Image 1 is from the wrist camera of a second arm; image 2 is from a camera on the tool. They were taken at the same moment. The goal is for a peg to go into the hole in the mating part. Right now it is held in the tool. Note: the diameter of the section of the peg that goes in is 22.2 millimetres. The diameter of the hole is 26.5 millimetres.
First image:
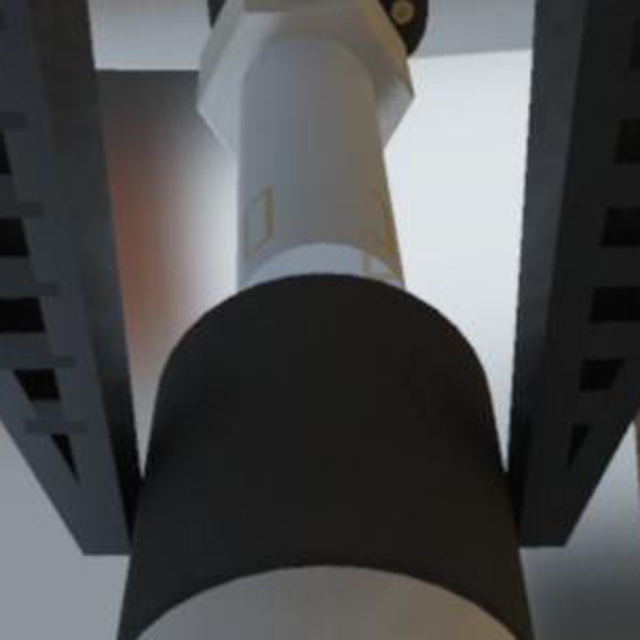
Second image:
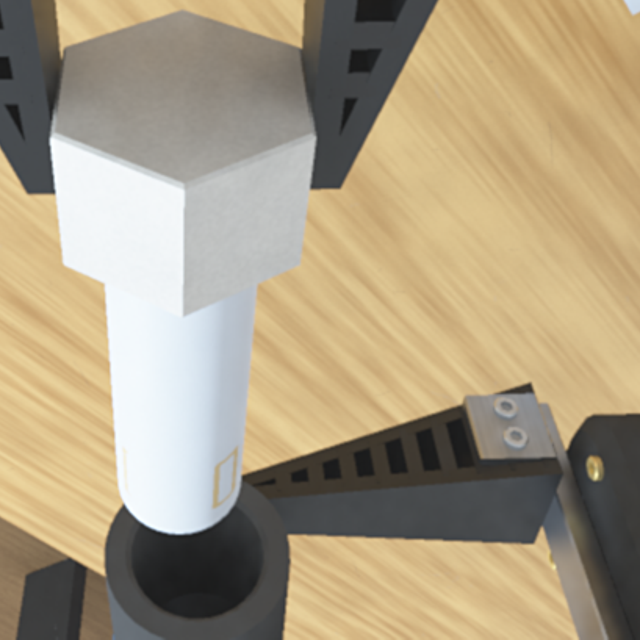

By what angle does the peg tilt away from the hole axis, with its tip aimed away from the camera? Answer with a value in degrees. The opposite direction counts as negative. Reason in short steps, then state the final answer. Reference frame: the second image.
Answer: If it were straight, the peg would be seen about 33° from end-on
It's seen about 31° from end-on
Its back end leans 33 - 31 = 2° closer to the camera, so its tip points farther from the camera
Answer: +2
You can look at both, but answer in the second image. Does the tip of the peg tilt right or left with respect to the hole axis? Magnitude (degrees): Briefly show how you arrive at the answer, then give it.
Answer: Tip at (179, 476)
50 mm back along its center line: (181, 295)
If it were straight, that would be at (172, 286)
The difference has a component of 8.9 px right
At about 6.69 px/mm, that's 8.9 / 6.69 = 1.3 mm
Its back end leans asin(1.3 / 50) = 1° that way, so its tip points left
Answer: 1 degree left
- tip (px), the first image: (323, 321)
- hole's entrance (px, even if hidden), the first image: (324, 423)
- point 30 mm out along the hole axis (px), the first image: (323, 287)
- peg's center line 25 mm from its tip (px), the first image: (315, 226)
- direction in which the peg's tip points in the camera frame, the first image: [0.05, 0.66, -0.75]
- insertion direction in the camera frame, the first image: [0.02, 0.64, -0.77]
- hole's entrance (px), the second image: (197, 550)
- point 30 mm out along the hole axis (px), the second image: (195, 464)
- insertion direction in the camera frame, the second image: [0.02, 0.76, 0.64]
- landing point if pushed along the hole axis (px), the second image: (182, 551)
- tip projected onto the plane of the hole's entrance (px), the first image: (323, 444)
